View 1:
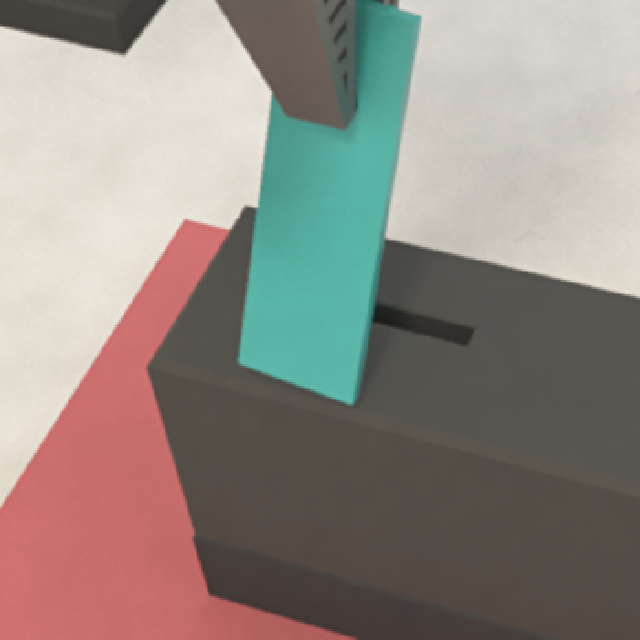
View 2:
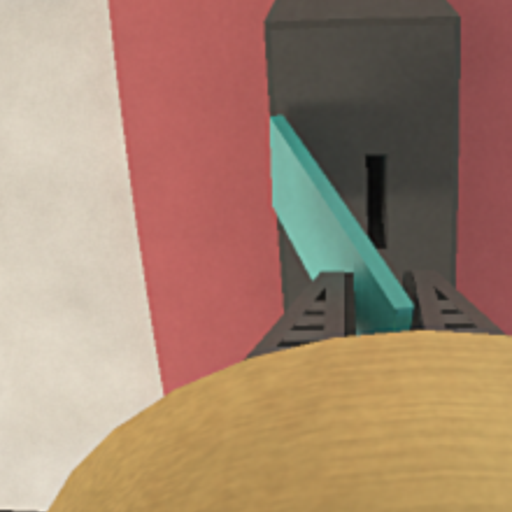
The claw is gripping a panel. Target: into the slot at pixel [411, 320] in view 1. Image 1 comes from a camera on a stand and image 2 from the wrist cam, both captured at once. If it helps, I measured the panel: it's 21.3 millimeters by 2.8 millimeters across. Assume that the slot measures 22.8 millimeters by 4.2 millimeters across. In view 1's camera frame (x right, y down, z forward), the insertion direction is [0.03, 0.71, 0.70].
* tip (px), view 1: x=298, y=380
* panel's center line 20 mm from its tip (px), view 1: x=311, y=285
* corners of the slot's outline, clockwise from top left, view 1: x=356, y=297, x=475, y=326, x=466, y=344, x=347, y=314
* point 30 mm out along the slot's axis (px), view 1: x=397, y=205
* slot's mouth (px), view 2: x=376, y=203
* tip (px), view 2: x=277, y=161
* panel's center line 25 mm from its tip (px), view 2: x=309, y=214
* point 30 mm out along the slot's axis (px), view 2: x=382, y=261
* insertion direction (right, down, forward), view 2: [0.00, -0.50, 0.87]
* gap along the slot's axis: 4.1 mm
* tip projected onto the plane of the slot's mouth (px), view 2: x=278, y=155
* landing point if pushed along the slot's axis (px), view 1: x=301, y=395
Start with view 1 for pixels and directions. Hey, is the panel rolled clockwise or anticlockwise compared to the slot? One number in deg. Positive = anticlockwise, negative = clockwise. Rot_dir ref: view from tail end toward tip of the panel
-1
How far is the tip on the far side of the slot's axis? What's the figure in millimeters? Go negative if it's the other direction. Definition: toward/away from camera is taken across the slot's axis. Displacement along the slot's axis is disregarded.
-12.5
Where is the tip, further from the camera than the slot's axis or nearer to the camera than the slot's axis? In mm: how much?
12.5 mm nearer
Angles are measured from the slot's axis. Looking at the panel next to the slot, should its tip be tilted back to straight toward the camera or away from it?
Its tip should be tilted back away from the camera.
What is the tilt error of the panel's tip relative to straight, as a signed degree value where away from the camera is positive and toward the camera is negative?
-12°
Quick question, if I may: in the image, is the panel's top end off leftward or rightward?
It is off 14° rightward.
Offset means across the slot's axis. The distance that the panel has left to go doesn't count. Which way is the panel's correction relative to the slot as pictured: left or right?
Right
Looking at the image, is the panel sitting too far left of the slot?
Yes
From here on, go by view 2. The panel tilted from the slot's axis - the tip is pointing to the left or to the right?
left
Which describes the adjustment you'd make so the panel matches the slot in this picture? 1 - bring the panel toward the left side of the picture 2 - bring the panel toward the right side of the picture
2
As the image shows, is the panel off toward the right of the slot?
No
